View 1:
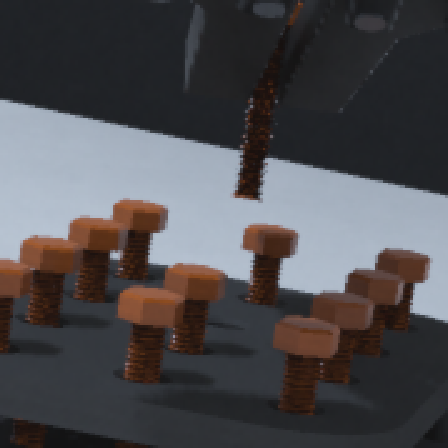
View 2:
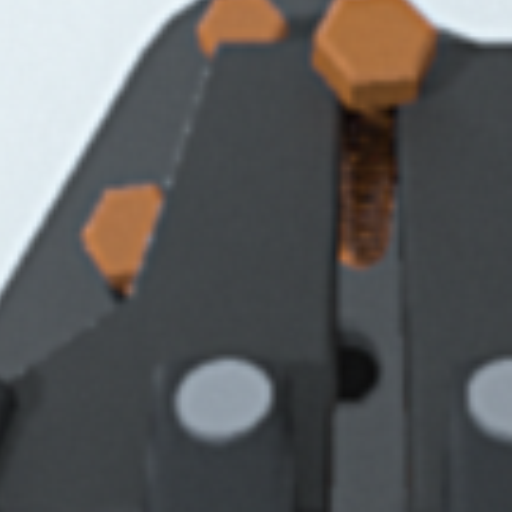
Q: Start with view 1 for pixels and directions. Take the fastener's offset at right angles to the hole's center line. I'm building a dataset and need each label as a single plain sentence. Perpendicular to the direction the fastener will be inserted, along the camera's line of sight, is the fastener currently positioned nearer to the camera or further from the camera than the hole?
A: It is positioned further from the camera.
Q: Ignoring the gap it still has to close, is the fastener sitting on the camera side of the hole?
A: No
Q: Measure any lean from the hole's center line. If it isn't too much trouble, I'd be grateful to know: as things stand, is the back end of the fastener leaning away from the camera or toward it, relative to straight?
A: Away
